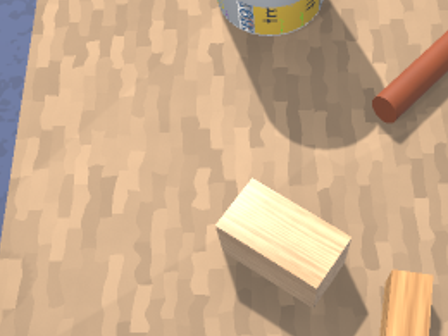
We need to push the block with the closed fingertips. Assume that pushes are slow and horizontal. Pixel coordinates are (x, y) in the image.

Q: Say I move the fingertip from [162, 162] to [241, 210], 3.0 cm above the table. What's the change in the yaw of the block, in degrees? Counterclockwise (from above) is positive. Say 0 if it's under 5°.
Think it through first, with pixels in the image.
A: In the image, it goes mostly right.
The center of mass is at [283, 244]. Projected to the push's height, it's at [283, 235].
The push's line passes through the center of mass.
Pushing right, through the center of mass, slides it with almost no turn.
Answer: 0
